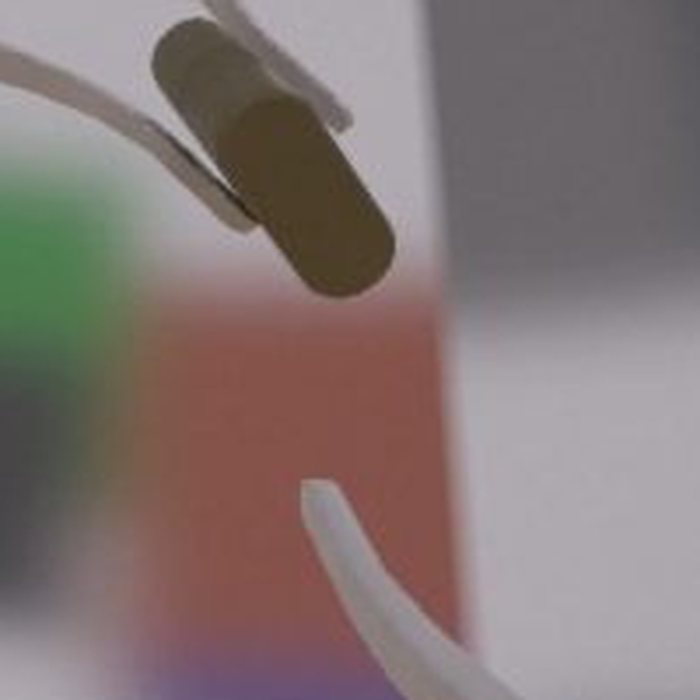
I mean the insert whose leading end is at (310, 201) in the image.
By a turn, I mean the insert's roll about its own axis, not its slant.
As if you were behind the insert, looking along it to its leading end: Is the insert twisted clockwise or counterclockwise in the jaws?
counterclockwise
